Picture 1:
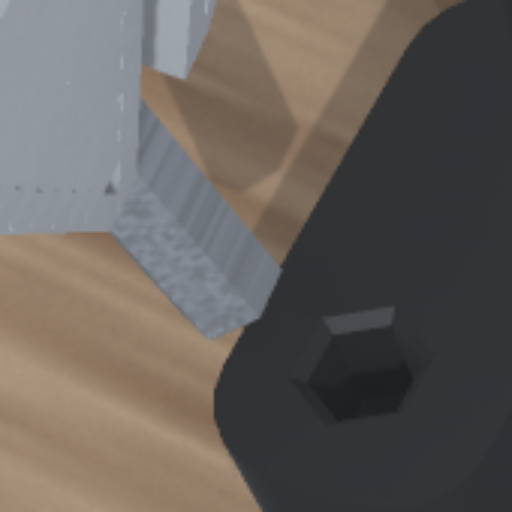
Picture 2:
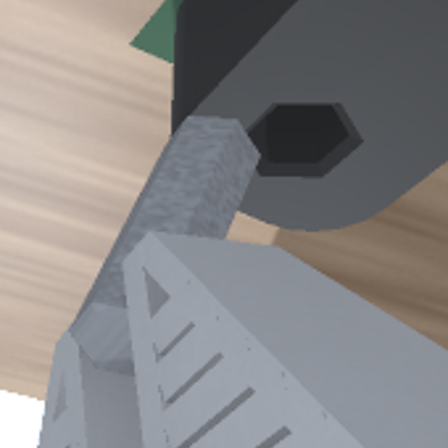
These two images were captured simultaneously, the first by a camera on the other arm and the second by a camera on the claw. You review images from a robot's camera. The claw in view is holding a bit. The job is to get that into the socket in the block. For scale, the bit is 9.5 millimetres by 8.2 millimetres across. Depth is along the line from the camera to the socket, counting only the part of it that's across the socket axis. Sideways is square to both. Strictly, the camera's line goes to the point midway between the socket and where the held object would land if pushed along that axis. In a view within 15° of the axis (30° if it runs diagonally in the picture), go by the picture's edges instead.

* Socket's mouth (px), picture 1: (361, 365)
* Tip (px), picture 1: (235, 297)
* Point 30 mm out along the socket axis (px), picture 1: (261, 134)
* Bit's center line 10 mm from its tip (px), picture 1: (168, 219)
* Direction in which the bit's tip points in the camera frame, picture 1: [0.43, 0.46, 0.78]
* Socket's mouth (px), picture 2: (298, 141)
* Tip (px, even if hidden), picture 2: (213, 147)
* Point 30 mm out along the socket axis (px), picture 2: (312, 362)
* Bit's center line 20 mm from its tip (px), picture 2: (156, 266)
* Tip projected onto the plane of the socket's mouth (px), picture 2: (213, 108)
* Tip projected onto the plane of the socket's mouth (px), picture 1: (256, 338)

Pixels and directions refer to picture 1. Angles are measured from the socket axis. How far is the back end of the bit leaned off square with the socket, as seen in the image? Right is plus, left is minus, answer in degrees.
-11.6°

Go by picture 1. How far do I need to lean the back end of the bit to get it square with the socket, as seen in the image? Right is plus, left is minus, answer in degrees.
11.6°

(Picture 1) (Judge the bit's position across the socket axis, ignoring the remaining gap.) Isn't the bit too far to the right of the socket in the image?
No

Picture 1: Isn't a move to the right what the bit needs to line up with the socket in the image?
Yes

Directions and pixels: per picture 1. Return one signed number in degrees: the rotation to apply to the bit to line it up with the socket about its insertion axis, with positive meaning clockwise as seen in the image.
5.5

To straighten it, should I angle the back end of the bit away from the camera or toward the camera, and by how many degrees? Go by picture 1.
Toward the camera, 11.7 degrees

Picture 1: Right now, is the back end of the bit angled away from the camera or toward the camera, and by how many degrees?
Away from the camera, 11.7 degrees

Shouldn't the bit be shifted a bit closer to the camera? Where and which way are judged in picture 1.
Yes
